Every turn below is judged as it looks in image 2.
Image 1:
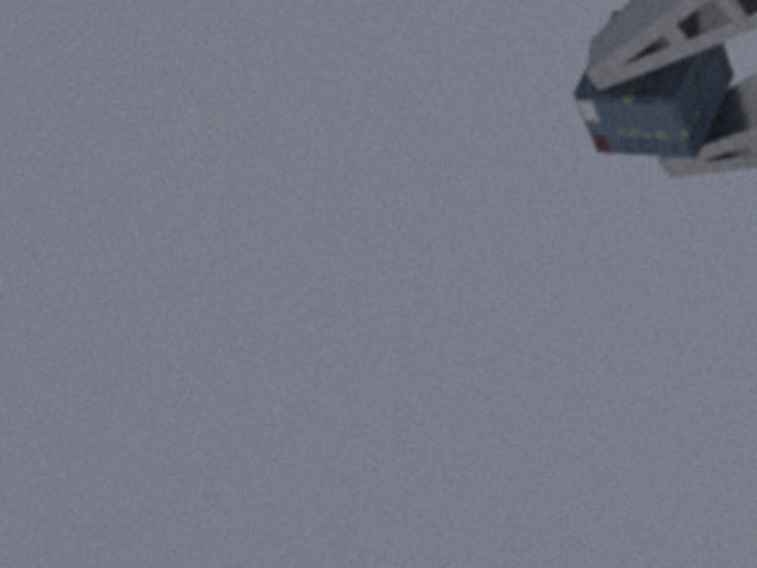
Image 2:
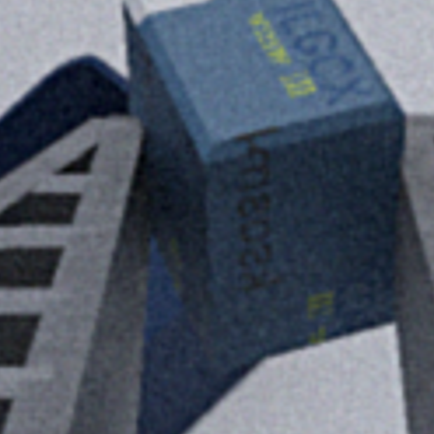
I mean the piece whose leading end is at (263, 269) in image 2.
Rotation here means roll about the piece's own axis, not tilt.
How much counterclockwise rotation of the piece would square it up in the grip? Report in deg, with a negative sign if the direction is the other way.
-19
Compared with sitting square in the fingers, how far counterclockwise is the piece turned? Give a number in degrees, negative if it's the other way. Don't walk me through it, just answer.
19
